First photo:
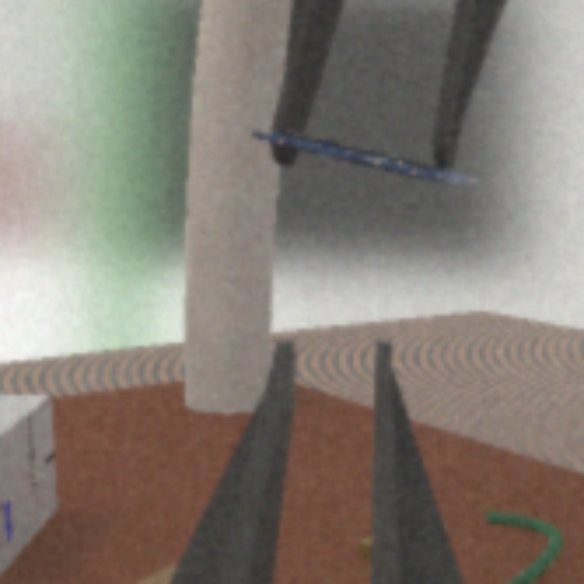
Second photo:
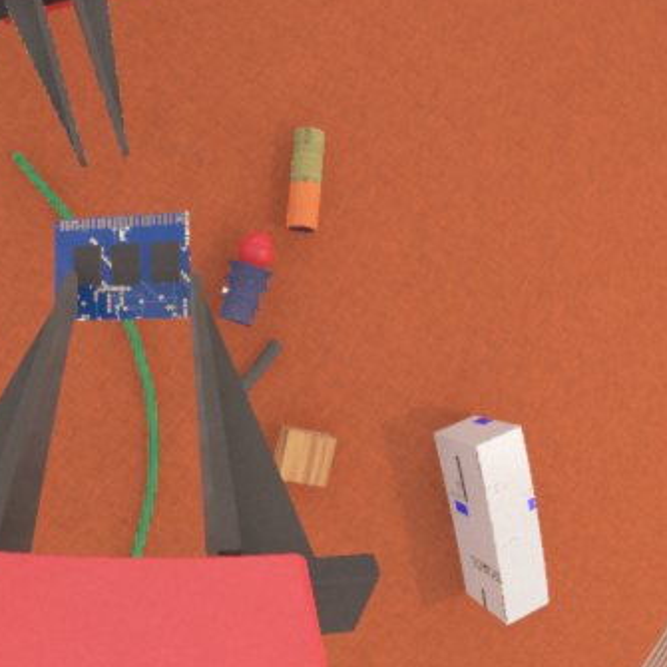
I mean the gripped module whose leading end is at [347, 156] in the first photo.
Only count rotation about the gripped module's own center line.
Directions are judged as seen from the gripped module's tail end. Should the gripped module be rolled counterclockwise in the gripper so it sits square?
No
